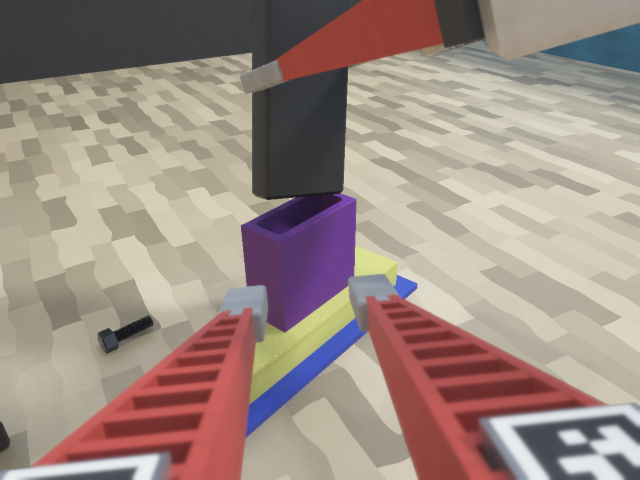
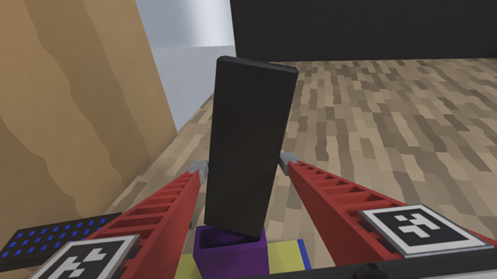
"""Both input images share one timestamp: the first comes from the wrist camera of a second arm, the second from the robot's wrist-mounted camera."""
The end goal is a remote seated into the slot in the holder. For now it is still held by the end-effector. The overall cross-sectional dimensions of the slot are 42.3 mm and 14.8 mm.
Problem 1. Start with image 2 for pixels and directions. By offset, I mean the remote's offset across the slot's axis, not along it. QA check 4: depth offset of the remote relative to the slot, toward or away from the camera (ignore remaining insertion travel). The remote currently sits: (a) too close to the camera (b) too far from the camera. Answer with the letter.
b

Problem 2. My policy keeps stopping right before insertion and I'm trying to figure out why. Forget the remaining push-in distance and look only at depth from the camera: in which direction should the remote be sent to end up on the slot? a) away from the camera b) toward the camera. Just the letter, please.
b

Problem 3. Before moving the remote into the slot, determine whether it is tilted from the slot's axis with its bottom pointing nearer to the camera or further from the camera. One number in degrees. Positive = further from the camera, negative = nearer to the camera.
-7

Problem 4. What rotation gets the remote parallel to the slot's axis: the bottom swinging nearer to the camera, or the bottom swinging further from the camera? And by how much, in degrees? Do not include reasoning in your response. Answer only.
Further, 7 degrees

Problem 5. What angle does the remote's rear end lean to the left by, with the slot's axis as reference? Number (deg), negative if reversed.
-15

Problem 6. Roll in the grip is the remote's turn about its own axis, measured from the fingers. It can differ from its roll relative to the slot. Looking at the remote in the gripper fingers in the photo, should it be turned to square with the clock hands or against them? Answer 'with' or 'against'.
against

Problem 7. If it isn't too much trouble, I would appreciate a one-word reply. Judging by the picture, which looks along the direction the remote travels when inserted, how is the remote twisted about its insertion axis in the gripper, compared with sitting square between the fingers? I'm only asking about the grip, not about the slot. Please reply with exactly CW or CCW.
CW

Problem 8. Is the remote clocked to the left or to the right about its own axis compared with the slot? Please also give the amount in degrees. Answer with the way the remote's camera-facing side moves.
Left, 14 degrees

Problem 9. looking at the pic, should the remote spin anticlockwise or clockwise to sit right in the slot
anticlockwise
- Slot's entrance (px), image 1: (301, 210)
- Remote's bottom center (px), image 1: (299, 195)
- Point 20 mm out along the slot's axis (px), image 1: (299, 167)
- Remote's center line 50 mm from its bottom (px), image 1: (301, 74)
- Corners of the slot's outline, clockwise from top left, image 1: (253, 224), (319, 190), (344, 198), (279, 235)
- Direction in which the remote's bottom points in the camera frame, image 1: [-0.03, 0.97, 0.24]
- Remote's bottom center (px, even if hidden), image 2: (233, 225)
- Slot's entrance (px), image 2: (229, 235)
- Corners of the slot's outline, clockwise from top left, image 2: (200, 230), (258, 222), (261, 241), (198, 249)
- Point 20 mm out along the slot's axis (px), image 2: (225, 217)
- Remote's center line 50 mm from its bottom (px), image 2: (242, 164)
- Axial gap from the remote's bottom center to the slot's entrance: 5 mm
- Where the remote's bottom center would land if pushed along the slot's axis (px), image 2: (234, 229)
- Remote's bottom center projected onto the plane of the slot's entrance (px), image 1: (299, 205)
